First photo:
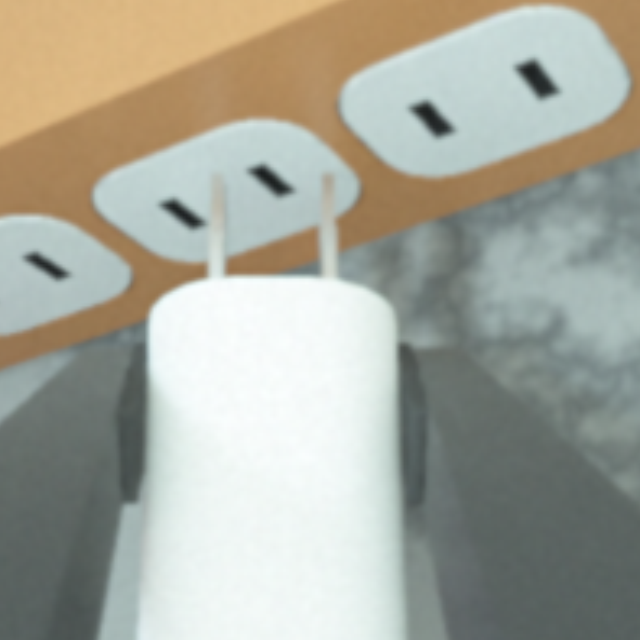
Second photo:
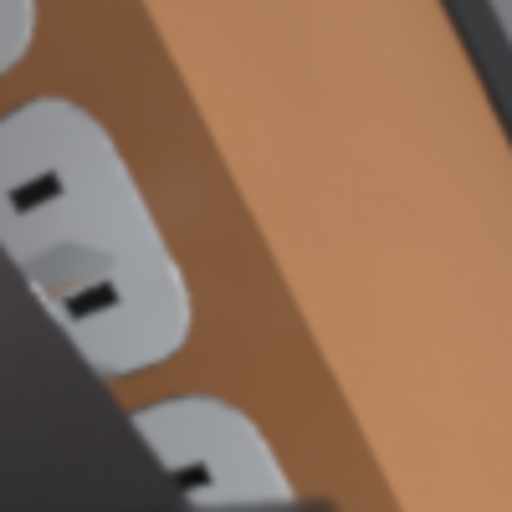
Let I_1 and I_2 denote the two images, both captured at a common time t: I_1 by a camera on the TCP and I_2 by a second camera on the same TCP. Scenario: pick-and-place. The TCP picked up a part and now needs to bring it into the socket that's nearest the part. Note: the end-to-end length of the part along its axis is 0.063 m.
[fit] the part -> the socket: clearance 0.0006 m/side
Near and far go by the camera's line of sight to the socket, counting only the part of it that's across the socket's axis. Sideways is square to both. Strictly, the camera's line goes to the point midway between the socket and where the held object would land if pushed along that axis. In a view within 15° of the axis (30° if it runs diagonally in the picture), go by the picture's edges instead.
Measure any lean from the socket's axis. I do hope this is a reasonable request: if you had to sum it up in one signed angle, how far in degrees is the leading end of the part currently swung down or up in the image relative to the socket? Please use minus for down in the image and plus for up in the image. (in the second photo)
-3°
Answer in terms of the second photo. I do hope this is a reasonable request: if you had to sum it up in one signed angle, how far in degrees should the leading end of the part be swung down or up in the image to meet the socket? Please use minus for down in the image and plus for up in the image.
+3°
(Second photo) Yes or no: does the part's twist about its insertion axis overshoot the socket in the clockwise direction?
Yes
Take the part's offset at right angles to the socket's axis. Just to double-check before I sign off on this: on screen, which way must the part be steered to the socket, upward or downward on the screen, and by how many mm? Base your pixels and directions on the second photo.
Upward, 7 mm
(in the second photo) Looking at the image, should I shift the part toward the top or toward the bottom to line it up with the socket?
Shift it toward the top of the image.
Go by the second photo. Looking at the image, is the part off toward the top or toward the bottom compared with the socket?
It's off toward the bottom of the image.
